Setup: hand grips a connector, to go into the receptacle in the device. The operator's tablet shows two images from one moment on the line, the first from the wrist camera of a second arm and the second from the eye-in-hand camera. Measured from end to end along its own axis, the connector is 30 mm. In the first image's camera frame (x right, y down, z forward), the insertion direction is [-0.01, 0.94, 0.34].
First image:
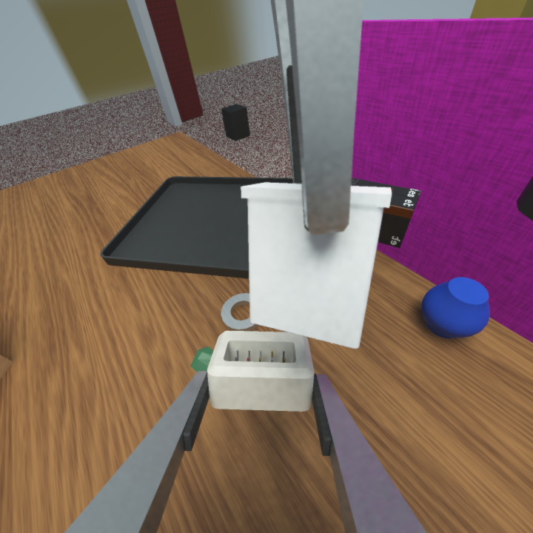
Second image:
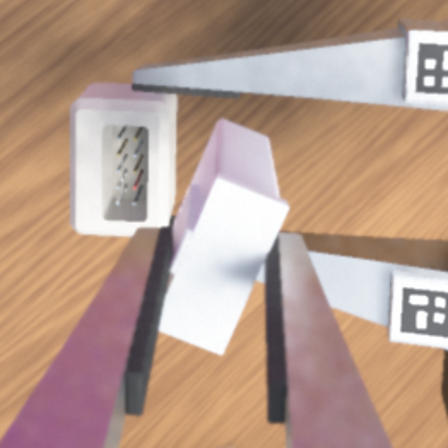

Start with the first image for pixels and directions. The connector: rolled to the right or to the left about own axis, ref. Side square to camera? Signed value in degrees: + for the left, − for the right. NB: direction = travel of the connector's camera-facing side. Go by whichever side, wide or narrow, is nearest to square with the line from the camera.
+13
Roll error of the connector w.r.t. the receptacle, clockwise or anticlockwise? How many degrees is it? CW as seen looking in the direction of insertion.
21° clockwise
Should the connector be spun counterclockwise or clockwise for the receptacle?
Counterclockwise
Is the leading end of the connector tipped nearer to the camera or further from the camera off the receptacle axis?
Further
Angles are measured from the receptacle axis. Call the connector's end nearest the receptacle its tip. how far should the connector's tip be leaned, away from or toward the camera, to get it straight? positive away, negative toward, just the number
-2°
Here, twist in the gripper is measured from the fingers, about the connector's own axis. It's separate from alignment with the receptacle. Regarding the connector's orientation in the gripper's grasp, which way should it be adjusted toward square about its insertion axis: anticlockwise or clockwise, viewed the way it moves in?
Anticlockwise
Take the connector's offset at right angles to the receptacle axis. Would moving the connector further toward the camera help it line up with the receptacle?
No
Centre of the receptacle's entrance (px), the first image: [260, 350]
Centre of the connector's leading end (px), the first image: [306, 322]
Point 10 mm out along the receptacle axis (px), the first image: [260, 326]
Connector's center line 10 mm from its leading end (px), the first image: [309, 282]
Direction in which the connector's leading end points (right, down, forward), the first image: [-0.01, 0.92, 0.38]
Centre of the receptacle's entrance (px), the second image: [125, 174]
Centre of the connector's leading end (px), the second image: [221, 181]
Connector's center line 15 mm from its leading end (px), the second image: [220, 219]
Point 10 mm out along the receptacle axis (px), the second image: [115, 192]
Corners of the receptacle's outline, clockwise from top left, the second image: [102, 124], [149, 126], [147, 222], [101, 220]
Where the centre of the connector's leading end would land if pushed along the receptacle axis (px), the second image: [227, 132]
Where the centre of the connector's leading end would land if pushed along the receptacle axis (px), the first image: [299, 411]
